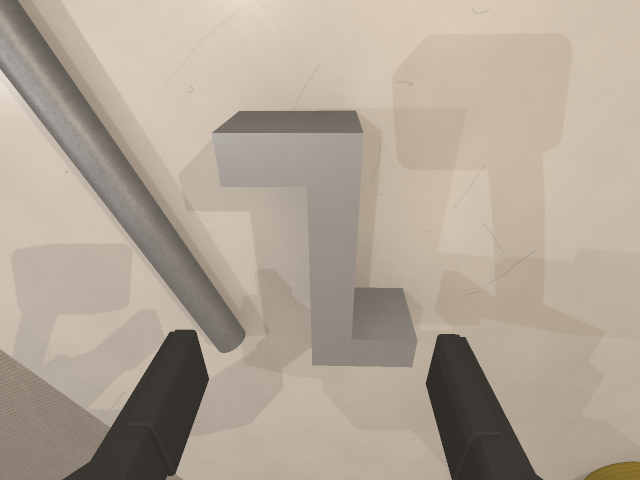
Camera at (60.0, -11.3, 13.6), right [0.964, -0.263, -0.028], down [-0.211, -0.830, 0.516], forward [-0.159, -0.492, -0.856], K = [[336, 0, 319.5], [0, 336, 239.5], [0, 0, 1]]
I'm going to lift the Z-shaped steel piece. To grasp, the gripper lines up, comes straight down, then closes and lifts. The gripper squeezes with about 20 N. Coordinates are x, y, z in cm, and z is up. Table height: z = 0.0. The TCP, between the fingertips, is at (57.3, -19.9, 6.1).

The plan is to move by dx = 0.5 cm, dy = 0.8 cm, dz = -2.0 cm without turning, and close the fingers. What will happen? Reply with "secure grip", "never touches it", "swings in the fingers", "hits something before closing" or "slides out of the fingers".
never touches it
